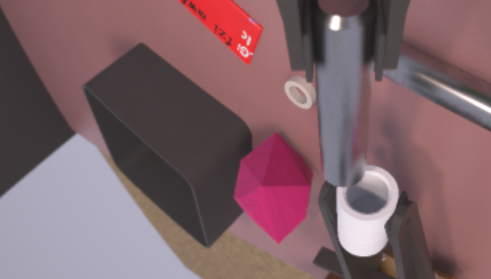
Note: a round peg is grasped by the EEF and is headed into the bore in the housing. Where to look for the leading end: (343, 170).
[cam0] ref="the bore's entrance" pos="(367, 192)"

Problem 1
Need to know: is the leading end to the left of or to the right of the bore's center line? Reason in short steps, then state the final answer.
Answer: Leading end at (343, 170), bore at (367, 192)
Gap along the axis ≈ 8.1 mm
Pushed straight in, it lands at (343, 179)
Its miss has a component of 24.5 px to the left
Scale that way ≈ 2.66 px/mm
Offset = 24.5 / 2.66 = 9.2 mm
=> Left
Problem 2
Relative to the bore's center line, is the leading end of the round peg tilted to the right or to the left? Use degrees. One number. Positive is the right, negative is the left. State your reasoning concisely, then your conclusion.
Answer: Leading end at (343, 170)
50 mm back along its center line: (343, 85)
If it were straight, that would be at (343, 90)
The difference has a component of 0.2 px to the left
At about 3.51 px/mm, that's 0.2 / 3.51 = 0.1 mm
Its back end leans asin(0.1 / 50) = 0° that way
=> 0
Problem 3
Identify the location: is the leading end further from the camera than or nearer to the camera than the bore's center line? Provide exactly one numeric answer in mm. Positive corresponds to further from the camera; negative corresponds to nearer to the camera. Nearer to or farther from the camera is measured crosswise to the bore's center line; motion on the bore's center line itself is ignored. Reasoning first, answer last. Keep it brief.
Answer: Leading end at (343, 170), bore at (367, 192)
Gap along the axis ≈ 8.1 mm
Pushed straight in, it lands at (343, 179)
Its miss has a component of 11.5 px further from the camera
Scale that way ≈ 2.37 px/mm
Offset = 11.5 / 2.37 = 4.9 mm
=> 4.9
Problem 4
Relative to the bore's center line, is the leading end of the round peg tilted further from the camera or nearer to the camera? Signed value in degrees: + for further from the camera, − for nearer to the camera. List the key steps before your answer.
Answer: Leading end at (343, 170)
50 mm back along its center line: (343, 85)
If it were straight, that would be at (343, 90)
The difference has a component of 5.0 px further from the camera
At about 2.84 px/mm, that's 5.0 / 2.84 = 1.8 mm
Its back end leans asin(1.8 / 50) = 2° that way, so its leading end points nearer to the camera
=> -2
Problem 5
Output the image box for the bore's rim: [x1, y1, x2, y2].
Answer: [345, 173, 389, 212]
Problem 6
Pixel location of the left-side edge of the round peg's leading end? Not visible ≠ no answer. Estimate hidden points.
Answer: (327, 169)
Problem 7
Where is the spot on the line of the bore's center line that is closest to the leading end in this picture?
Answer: (368, 183)
